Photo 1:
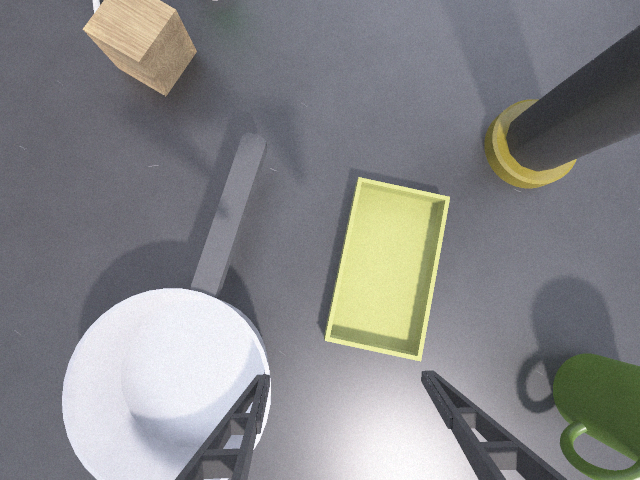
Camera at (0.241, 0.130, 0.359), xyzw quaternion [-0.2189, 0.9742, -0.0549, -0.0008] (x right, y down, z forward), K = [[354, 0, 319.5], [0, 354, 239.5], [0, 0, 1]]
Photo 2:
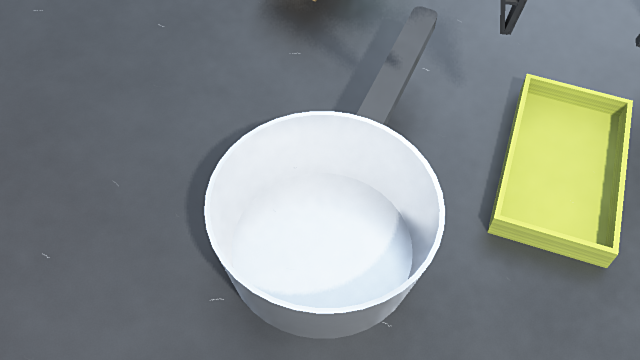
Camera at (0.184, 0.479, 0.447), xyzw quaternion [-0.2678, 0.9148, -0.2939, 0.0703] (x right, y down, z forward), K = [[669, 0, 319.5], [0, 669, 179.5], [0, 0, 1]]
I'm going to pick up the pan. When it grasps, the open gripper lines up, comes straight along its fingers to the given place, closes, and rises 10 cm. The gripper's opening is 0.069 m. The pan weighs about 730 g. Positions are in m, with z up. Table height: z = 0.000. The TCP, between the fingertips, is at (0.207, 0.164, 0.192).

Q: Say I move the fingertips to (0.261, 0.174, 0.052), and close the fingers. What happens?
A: It swings in the fingers, since they grip too far from its center of mass.

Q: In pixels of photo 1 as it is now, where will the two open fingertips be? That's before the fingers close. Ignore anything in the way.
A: (225, 316) and (307, 314)

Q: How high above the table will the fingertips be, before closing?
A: 0.052 m

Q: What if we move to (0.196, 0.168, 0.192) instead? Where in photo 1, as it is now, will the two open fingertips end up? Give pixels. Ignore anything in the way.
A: (289, 398) and (440, 395)

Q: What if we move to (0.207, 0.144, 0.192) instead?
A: (289, 338) and (437, 335)

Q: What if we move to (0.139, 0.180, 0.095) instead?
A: (361, 403) and (456, 400)

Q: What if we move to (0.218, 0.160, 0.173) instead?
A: (259, 352) and (393, 349)

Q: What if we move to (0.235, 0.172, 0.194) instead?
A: (206, 370) and (359, 367)

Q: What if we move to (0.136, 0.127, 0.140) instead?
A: (412, 349) and (524, 346)

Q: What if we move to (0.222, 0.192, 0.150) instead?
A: (233, 393) and (355, 390)
